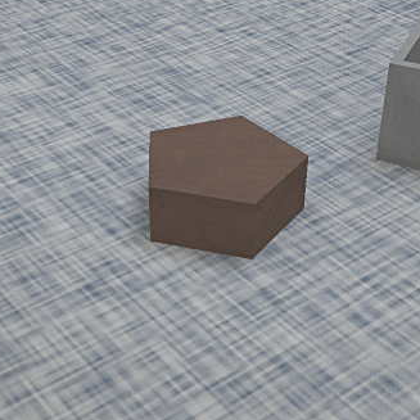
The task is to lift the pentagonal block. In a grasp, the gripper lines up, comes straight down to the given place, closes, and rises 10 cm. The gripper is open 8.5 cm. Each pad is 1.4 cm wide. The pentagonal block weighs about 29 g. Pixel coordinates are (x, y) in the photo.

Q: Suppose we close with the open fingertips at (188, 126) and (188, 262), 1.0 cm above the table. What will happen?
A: It's held firmly, and lifts cleanly.
